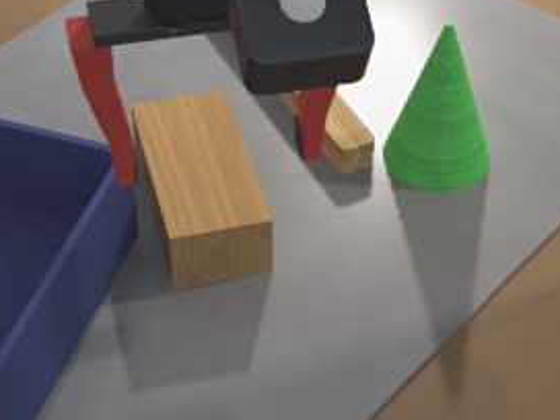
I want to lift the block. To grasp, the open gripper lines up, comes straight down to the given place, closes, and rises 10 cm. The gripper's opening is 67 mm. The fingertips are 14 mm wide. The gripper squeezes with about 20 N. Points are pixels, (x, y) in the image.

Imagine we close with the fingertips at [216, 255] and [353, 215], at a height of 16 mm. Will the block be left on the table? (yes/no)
yes
